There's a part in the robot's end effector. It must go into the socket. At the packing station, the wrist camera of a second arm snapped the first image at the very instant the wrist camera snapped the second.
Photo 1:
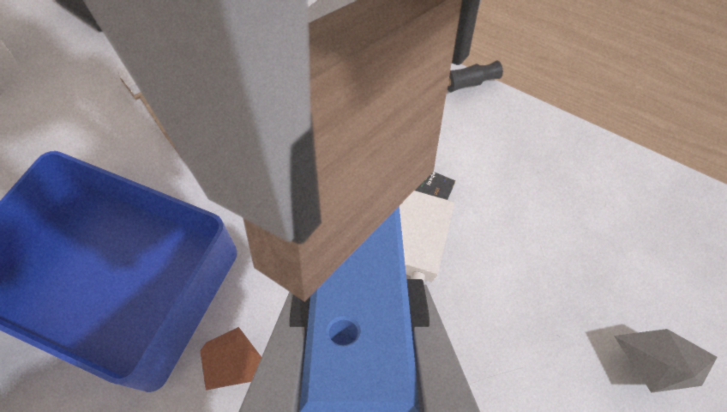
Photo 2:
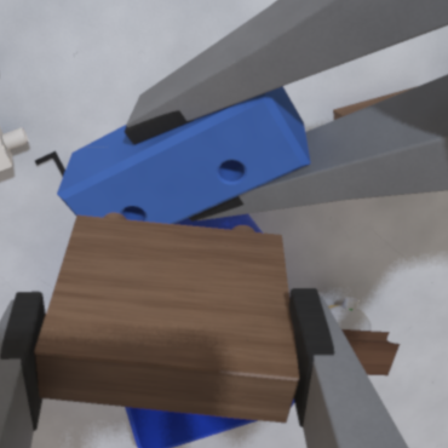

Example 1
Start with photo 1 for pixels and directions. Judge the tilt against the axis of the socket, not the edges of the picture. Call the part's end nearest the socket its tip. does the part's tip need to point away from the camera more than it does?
no
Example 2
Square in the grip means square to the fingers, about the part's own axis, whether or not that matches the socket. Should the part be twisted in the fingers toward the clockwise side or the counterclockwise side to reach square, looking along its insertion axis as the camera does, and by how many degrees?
the counterclockwise side, 4 degrees
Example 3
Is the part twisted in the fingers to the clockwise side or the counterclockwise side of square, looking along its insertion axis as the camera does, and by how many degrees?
the clockwise side, 4 degrees
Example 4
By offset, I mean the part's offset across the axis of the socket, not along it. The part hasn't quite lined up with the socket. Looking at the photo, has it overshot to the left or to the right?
It has overshot to the right.
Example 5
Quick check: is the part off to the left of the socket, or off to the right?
It's off to the right.
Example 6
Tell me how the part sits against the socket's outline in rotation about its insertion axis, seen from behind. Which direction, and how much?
Clockwise, 36 degrees
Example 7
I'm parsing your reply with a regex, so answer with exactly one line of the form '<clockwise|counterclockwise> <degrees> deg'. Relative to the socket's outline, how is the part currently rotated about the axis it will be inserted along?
clockwise 36 deg
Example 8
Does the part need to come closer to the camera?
No.
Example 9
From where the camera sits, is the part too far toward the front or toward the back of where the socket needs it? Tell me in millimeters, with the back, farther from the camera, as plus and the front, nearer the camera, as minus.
-2.8 mm
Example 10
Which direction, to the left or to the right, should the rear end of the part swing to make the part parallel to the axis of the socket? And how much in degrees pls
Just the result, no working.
1° left
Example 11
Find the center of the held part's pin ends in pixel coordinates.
(353, 236)
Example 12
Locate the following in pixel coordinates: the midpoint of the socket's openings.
(344, 278)
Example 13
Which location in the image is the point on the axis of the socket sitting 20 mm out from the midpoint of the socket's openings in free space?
(343, 230)
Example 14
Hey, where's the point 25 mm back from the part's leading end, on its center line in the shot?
(354, 161)
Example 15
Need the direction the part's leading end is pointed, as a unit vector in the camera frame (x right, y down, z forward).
[-0.02, 0.73, 0.69]
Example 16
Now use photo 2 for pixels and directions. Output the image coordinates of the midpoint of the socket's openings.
(180, 195)
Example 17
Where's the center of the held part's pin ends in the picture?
(178, 228)
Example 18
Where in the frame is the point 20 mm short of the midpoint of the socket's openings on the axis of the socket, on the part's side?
(176, 236)
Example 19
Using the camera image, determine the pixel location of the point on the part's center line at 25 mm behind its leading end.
(173, 288)
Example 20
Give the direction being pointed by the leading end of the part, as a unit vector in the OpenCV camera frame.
[0.07, -0.57, 0.82]
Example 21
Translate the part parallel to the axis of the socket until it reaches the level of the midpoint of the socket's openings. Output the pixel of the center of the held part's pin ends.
(183, 185)
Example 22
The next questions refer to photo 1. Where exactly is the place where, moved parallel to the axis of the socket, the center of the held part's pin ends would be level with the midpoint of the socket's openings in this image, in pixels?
(354, 285)
